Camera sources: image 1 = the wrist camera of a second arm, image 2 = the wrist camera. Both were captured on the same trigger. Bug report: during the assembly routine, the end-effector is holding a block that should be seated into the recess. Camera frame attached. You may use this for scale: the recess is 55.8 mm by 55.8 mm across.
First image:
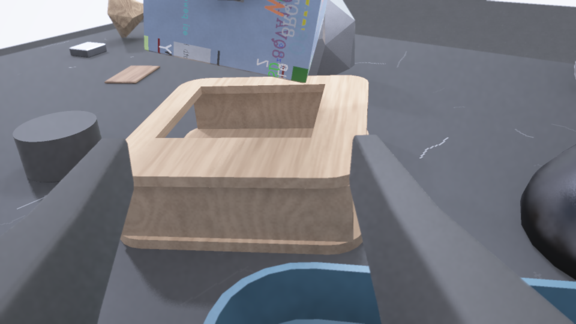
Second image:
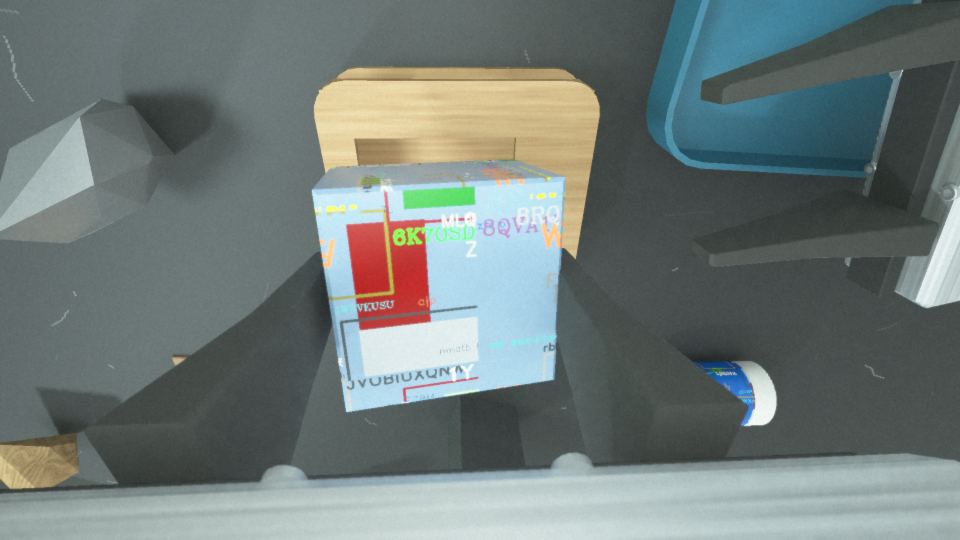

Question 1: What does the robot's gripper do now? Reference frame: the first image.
Tilt the block's tail end 11° to the left and 13° further from the camera, pivoting on its leading end. Move the block 1 mm to the left and 2 mm nearer to the camera. Then guide it straight in.
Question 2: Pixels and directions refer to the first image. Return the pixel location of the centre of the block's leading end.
[243, 34]
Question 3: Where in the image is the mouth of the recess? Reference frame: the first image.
[248, 108]
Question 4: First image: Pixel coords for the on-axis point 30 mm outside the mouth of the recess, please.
[239, 32]
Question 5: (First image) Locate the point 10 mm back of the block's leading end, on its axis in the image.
[245, 9]
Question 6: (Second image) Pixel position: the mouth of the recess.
[439, 211]
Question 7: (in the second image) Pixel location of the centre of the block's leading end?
[431, 248]
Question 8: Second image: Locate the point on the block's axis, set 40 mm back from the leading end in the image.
[450, 297]
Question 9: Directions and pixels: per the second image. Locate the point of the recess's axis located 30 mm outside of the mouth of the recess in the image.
[437, 252]
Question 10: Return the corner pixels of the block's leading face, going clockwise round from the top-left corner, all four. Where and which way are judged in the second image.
[335, 169], [509, 162], [508, 312], [356, 330]
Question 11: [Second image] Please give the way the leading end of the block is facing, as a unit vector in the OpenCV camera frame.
[-0.22, -0.34, 0.91]
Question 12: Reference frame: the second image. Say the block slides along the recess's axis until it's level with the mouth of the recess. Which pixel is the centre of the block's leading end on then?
[433, 209]
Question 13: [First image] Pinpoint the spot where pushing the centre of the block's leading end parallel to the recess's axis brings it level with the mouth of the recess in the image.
[250, 106]
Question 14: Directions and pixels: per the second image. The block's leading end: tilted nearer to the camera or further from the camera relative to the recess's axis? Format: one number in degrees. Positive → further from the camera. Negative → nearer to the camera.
+15
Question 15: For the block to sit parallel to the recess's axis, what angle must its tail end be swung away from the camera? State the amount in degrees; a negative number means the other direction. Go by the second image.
+15
